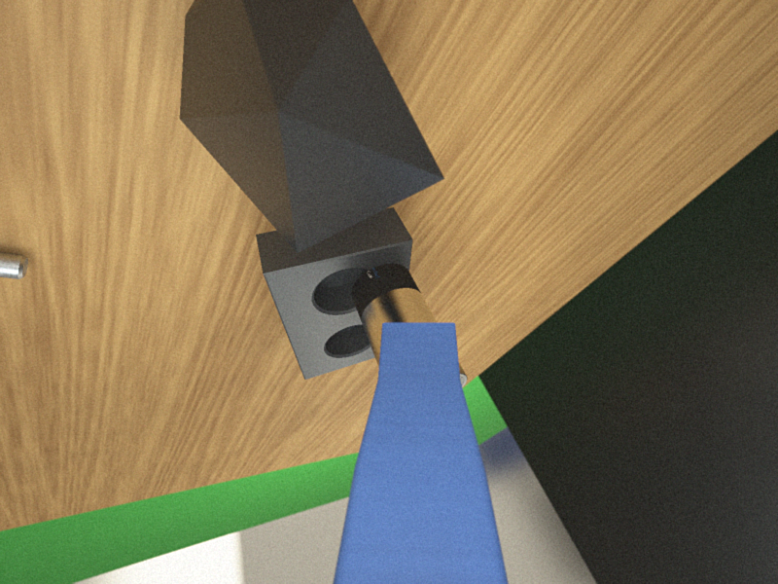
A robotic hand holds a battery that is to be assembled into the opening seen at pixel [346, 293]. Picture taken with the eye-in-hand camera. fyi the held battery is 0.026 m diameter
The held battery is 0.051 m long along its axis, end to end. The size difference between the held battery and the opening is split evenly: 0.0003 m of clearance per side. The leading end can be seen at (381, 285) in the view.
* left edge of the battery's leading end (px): (352, 298)
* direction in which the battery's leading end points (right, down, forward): [-0.36, -0.74, 0.57]
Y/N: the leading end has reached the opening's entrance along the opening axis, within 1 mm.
no
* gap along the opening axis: 3.0 mm
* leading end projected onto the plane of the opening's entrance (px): (378, 280)
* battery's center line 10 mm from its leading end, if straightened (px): (389, 304)
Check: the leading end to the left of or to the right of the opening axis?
right
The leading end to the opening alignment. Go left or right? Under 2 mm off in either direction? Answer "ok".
left
